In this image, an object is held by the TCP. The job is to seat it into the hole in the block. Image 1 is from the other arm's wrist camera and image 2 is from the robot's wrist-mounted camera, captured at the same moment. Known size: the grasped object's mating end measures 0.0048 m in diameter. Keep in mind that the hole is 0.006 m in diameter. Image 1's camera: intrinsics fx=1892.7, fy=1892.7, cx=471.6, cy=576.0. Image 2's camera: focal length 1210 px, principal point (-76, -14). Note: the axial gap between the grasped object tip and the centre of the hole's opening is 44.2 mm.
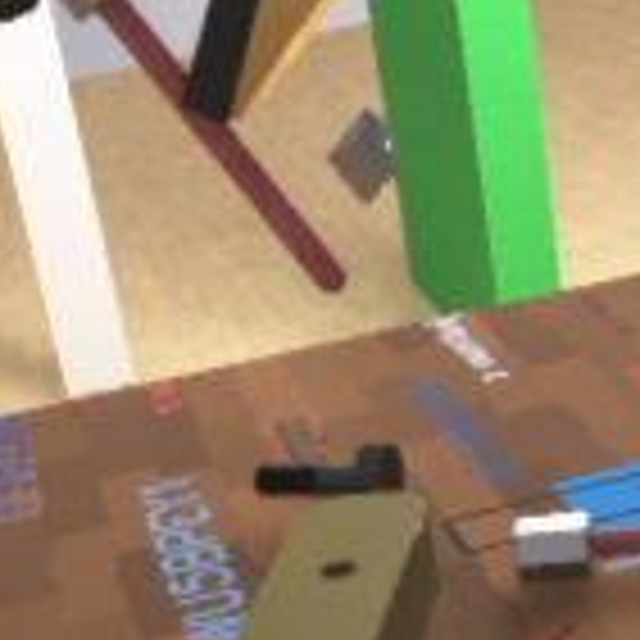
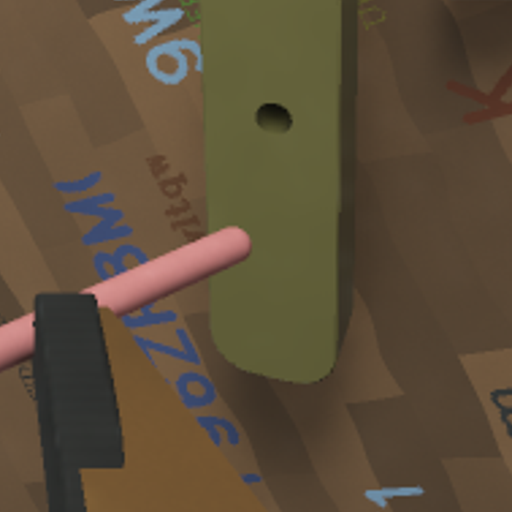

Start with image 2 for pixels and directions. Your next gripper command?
Tilt the object's rear end 30 degrees right and 10 degrees to the near side, pivoting on its tip. Move the object 4.1 mm left and 7.6 mm to the far side. Then guide it straight in.
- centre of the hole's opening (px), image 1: (338, 569)
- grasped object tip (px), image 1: (340, 290)
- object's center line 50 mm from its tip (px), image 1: (121, 17)
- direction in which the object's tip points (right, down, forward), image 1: [0.61, 0.75, 0.24]
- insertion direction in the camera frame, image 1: [0.14, 0.89, 0.45]
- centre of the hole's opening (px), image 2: (273, 119)
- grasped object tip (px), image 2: (246, 239)
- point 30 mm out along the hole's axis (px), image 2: (225, 211)
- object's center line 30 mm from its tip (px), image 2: (65, 320)
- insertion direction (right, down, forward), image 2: [0.47, -0.37, 0.80]
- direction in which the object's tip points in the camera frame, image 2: [0.86, -0.23, 0.46]
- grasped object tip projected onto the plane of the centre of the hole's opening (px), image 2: (315, 94)
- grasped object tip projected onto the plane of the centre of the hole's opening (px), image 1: (386, 551)

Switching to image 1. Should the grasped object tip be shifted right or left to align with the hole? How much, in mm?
left, 8.0 mm

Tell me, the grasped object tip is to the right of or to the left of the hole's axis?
right

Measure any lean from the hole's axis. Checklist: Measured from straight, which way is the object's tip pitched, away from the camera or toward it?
The tip is pitched 12° toward the camera.

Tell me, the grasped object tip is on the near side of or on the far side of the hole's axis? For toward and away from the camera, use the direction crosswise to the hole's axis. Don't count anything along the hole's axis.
far side
